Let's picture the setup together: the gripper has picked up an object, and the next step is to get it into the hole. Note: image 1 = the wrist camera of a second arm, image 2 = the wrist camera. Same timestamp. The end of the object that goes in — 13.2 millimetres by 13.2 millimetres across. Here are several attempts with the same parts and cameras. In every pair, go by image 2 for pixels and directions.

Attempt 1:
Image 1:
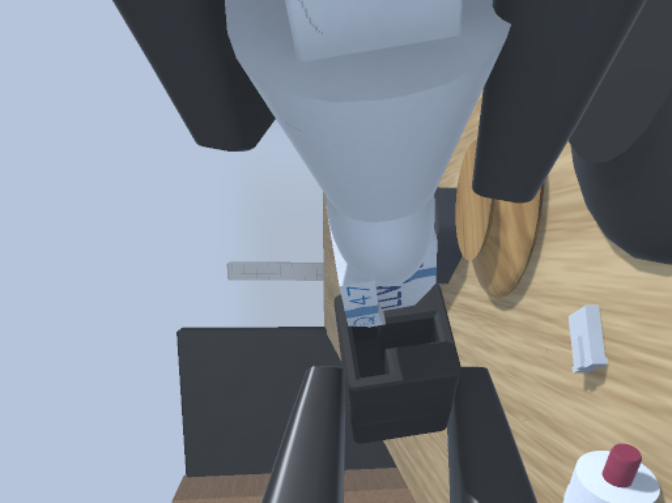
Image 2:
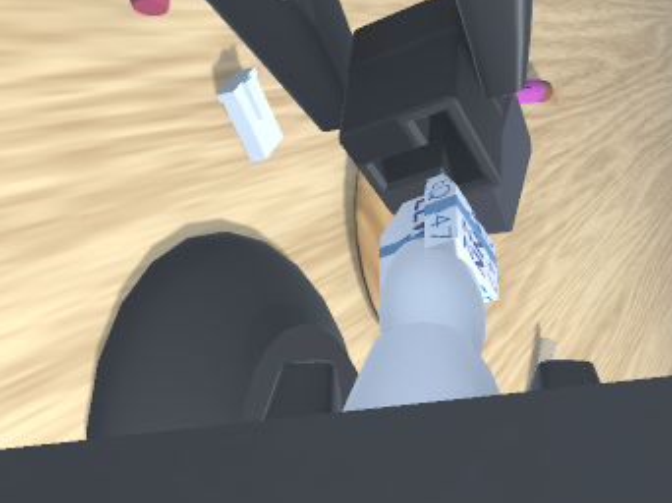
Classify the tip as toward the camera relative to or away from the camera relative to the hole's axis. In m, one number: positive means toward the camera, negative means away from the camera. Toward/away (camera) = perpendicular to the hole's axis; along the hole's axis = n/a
-0.0014
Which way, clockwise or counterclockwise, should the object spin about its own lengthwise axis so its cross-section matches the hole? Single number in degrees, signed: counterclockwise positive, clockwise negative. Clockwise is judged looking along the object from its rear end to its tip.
0
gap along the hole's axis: 0.0055 m

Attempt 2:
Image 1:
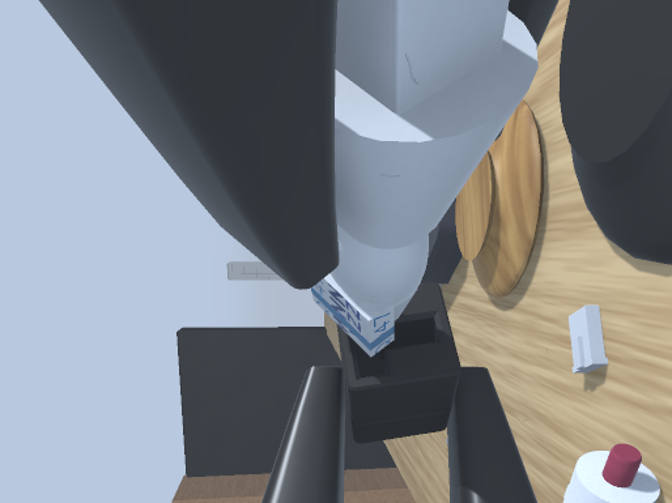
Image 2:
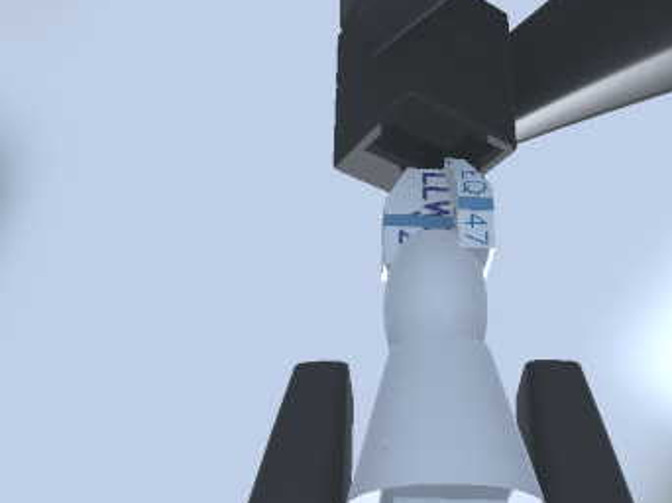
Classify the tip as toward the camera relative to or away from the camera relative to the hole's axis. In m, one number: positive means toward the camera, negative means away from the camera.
-0.0030
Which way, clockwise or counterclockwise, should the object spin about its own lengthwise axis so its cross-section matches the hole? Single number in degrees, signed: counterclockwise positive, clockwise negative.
-32
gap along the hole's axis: 0.0002 m

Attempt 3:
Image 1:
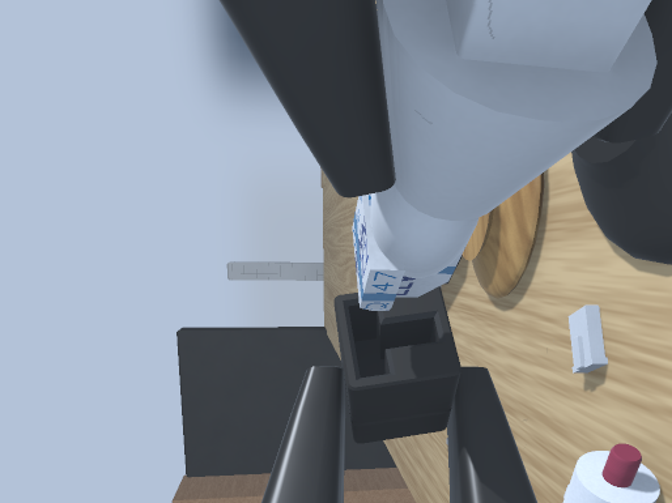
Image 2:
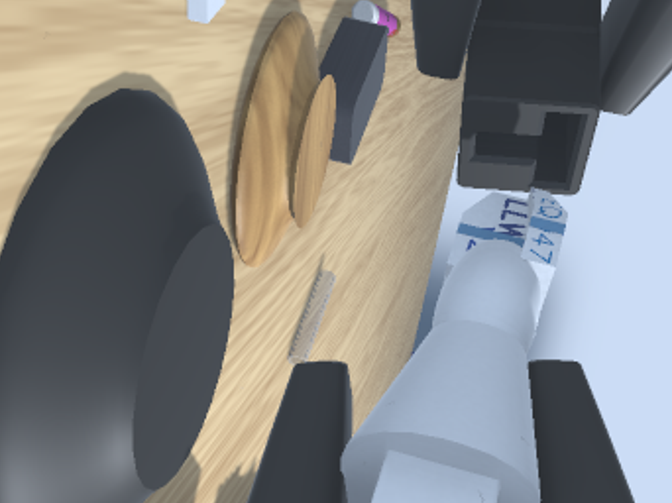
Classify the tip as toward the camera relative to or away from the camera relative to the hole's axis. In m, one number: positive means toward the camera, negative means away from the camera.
-0.0036
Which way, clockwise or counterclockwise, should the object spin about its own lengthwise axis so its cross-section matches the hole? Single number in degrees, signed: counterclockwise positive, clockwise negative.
4
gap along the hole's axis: 0.0063 m

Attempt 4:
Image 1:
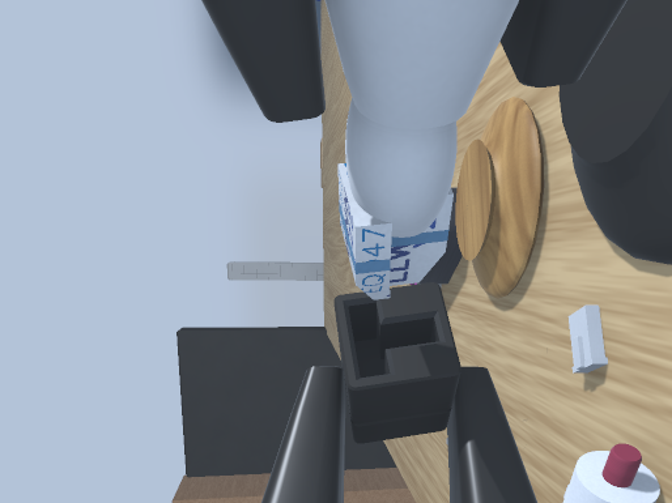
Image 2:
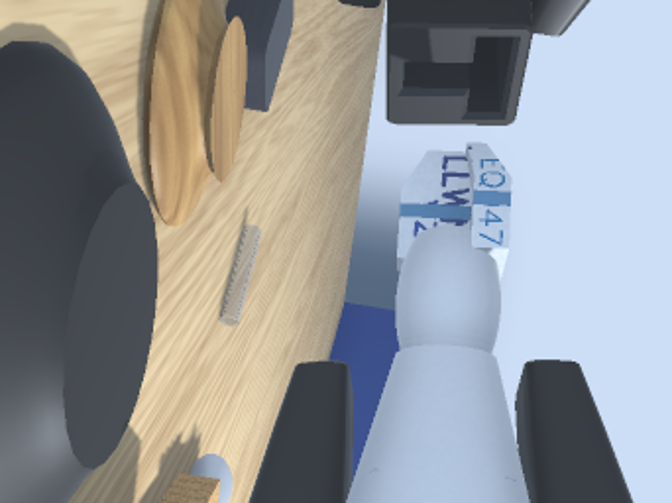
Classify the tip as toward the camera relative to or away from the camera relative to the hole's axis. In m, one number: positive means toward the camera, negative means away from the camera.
-0.0030
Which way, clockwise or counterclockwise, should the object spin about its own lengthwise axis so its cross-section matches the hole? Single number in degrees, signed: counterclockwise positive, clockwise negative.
-2
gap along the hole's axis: 0.0098 m
